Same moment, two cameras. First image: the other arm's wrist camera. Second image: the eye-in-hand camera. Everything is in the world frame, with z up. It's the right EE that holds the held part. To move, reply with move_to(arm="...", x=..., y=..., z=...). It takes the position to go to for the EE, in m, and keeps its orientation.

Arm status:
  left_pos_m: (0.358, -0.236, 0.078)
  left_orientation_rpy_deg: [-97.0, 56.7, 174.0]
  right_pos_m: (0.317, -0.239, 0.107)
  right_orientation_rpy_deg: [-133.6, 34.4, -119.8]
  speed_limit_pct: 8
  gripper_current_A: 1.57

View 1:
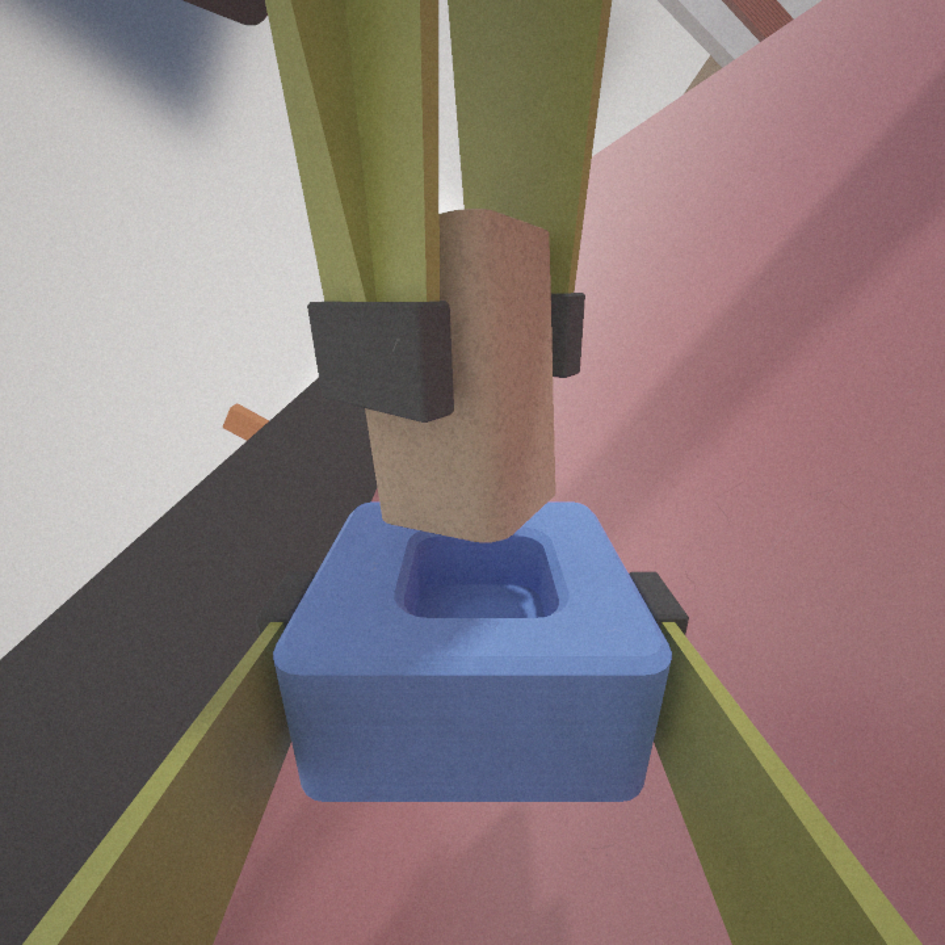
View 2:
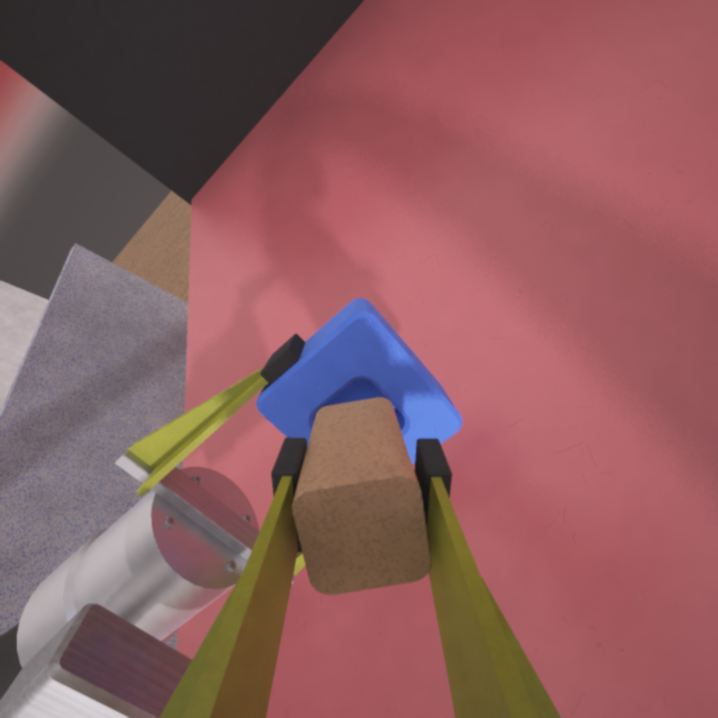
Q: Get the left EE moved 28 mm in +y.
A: move_to(arm="left", x=0.358, y=-0.208, z=0.078)
